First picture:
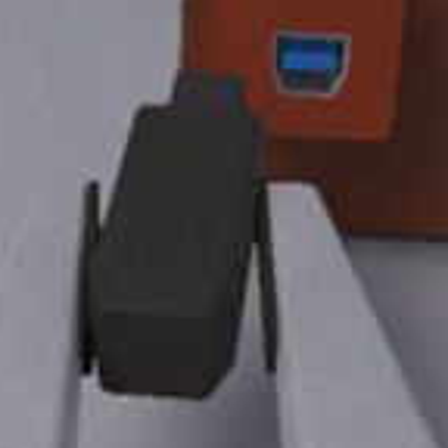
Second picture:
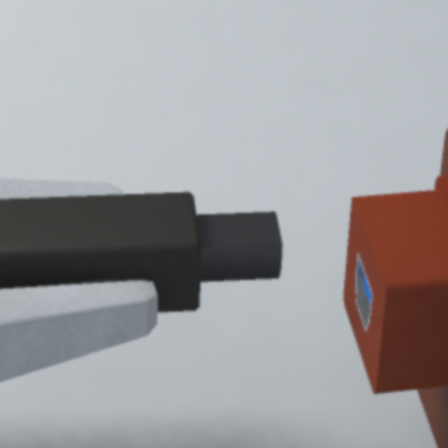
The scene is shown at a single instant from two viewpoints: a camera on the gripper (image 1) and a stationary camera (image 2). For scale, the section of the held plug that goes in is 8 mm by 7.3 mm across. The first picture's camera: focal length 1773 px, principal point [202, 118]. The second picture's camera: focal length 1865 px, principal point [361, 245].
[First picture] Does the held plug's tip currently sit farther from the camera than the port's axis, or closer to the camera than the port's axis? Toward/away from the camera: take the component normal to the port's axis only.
closer
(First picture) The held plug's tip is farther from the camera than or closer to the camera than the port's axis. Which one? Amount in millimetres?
0.9 mm closer
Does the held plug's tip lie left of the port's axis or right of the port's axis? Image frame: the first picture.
left
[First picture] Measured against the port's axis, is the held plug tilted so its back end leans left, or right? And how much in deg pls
4 deg left
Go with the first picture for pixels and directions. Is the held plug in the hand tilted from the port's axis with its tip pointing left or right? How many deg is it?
4 deg right
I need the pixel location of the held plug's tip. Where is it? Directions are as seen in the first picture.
[211, 98]
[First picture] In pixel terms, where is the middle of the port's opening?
[309, 64]
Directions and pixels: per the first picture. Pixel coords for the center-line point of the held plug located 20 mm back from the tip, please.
[190, 193]
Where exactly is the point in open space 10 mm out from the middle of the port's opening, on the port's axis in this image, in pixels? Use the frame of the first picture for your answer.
[310, 107]
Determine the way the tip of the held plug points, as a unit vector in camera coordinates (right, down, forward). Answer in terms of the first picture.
[0.11, -0.52, 0.85]
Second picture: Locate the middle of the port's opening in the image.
[363, 295]
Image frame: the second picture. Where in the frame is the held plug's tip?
[278, 247]
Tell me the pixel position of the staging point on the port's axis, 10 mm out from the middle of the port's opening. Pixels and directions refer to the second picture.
[294, 301]
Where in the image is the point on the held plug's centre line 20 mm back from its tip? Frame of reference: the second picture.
[141, 253]
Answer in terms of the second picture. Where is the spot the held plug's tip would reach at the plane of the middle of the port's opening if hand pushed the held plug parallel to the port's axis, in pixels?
[346, 241]
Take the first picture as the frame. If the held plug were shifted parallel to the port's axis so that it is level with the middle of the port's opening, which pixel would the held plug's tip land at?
[214, 55]
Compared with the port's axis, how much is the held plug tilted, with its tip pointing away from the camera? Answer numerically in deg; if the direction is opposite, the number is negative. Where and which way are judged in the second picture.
-3
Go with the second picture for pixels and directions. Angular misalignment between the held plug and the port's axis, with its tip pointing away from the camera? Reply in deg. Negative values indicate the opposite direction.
-3
